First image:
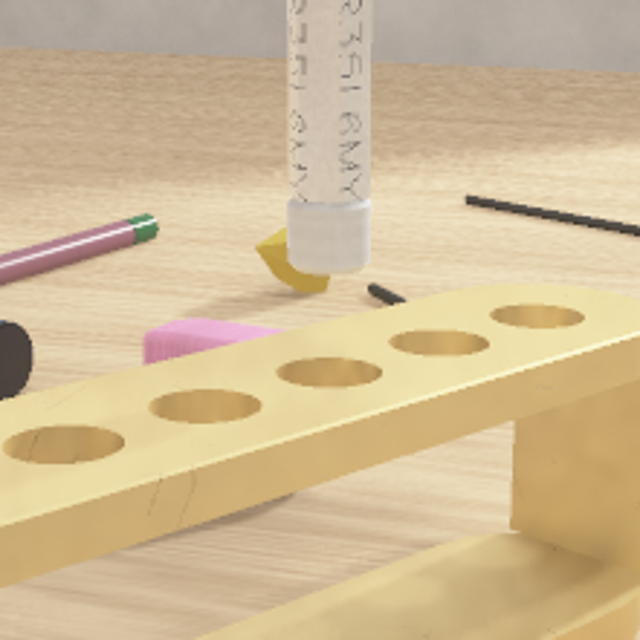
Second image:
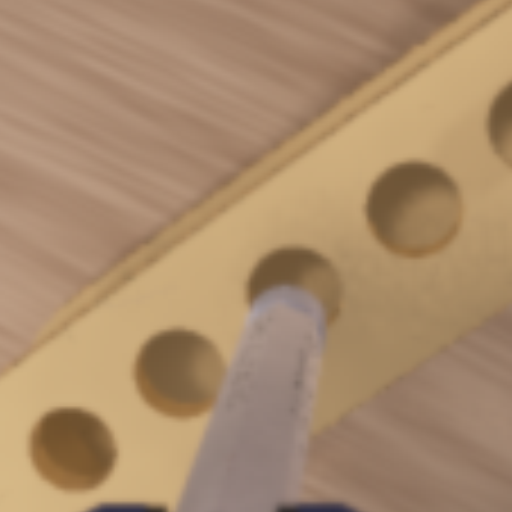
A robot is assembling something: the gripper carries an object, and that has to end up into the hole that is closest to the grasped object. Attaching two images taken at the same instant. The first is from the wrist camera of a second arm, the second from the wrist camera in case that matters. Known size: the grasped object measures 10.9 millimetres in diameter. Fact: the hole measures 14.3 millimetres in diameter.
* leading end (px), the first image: (329, 267)
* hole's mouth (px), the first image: (329, 372)
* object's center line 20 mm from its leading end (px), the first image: (329, 114)
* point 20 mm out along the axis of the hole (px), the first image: (329, 224)
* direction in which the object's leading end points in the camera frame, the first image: [0.00, 0.95, 0.32]
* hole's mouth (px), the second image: (294, 293)
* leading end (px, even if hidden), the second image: (287, 323)
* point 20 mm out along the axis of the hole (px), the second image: (284, 329)
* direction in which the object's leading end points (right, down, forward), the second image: [0.11, -0.29, 0.95]
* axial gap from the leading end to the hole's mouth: 14.1 mm
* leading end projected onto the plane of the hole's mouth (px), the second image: (294, 298)
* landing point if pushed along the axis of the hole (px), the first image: (328, 370)
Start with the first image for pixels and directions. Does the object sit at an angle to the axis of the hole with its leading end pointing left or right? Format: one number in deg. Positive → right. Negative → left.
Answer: 0
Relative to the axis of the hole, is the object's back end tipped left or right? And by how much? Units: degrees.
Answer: 0 degrees
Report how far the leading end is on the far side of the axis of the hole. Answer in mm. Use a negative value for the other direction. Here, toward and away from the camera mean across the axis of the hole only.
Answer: 0.7
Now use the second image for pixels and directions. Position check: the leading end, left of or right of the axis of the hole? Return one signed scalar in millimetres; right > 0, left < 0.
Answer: 0.0
